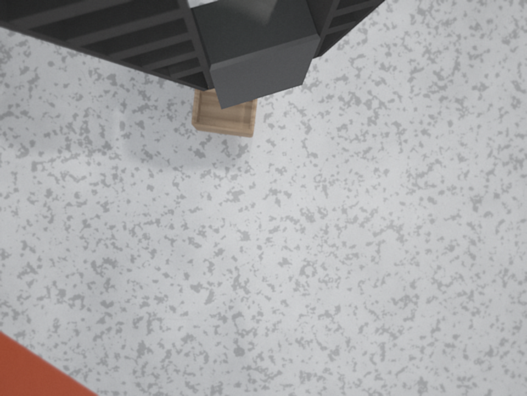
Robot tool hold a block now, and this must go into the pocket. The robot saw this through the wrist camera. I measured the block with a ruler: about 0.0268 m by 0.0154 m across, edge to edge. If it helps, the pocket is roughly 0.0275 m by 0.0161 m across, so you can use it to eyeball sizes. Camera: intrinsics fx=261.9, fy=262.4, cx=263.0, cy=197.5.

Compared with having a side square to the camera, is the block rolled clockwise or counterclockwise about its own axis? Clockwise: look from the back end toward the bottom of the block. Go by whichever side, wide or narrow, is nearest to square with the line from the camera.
Counterclockwise
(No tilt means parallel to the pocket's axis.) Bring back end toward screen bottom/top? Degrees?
Toward screen bottom, 6°
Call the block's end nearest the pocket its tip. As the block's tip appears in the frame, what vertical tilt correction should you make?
Tip tilted up
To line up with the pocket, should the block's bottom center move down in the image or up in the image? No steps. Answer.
Up
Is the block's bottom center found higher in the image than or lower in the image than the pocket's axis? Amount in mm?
Lower, 4 mm
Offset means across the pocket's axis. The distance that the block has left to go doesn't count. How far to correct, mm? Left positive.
13 mm
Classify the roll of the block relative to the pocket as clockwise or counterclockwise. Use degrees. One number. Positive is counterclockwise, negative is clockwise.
25
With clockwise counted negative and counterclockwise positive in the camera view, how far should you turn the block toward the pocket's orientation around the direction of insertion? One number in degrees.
-25°
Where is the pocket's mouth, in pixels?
(224, 109)
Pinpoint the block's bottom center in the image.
(254, 75)
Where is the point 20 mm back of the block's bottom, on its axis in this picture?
(255, 32)
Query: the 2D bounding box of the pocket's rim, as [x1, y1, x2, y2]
[196, 89, 253, 128]
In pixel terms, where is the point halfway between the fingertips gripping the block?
(256, 55)
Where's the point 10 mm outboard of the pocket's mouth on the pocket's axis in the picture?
(223, 103)
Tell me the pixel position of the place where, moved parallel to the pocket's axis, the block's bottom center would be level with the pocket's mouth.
(250, 117)
